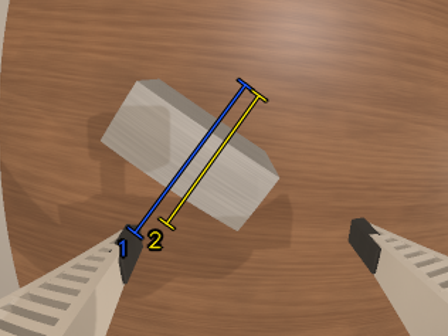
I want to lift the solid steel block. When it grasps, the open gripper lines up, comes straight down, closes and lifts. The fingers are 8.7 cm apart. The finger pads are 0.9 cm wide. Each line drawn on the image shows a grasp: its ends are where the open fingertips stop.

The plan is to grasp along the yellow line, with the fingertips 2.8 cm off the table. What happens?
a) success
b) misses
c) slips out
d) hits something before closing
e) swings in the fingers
a
